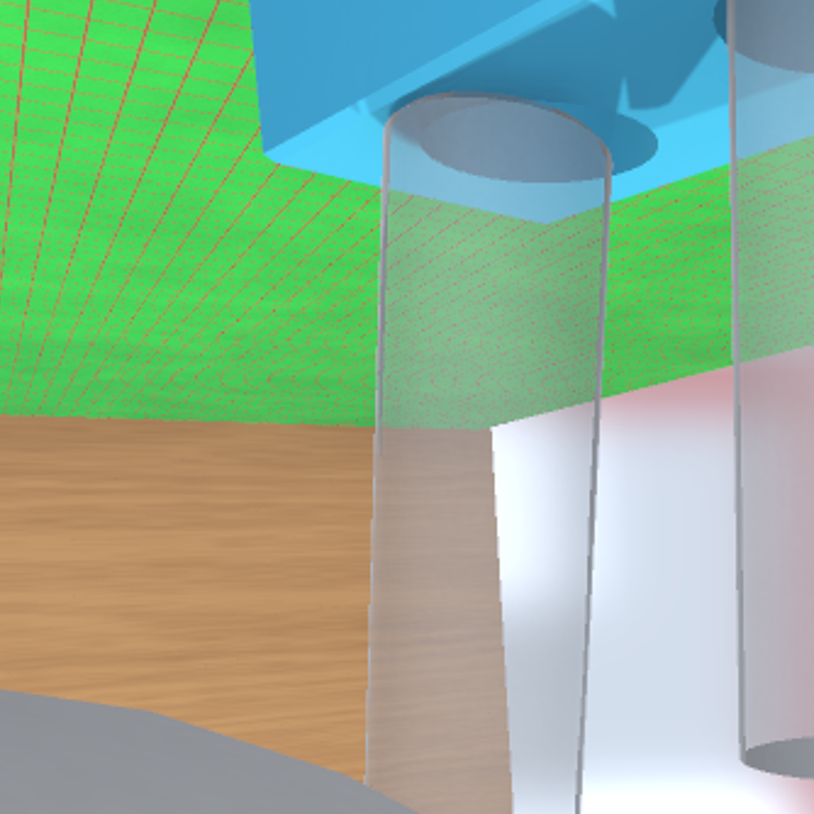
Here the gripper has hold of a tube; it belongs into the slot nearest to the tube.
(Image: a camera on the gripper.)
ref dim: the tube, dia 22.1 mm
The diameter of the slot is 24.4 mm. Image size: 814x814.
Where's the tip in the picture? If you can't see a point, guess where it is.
(500, 141)

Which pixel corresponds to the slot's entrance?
(540, 146)

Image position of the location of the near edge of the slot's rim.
(540, 101)

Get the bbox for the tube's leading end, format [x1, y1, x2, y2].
[396, 91, 601, 183]

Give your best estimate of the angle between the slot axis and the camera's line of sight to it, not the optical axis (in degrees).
73°

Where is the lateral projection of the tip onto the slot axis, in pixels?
(541, 161)

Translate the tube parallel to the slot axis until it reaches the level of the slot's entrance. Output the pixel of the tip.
(499, 125)

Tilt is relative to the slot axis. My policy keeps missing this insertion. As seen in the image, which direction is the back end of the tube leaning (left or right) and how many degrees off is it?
Left, 5 degrees

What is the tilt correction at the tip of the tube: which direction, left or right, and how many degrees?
Left, 5°

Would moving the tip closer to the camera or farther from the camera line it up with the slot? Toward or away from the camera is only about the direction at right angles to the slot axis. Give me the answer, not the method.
Farther
